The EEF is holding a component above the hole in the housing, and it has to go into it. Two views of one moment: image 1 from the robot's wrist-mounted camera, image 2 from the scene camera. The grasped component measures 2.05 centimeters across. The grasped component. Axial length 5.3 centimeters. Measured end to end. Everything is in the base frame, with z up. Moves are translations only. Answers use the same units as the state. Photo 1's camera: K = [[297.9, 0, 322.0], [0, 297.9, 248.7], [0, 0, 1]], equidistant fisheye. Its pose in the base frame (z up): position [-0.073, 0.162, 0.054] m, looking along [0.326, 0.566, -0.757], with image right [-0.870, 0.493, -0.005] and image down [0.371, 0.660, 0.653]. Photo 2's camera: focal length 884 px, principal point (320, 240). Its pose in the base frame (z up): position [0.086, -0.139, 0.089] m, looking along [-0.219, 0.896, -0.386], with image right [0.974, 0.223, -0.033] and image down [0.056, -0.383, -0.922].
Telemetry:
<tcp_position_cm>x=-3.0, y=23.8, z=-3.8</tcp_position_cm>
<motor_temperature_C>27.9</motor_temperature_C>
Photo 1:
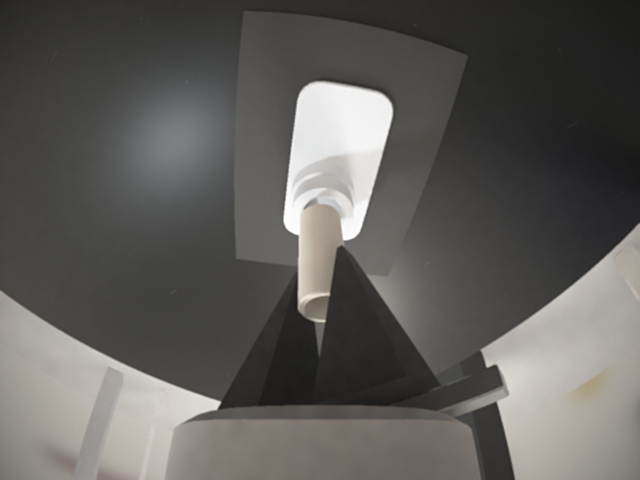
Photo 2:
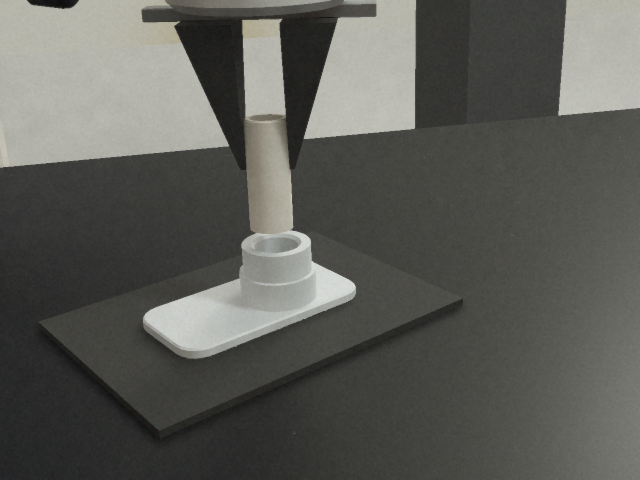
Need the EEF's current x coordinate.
-3.0

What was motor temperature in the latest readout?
27.9 C
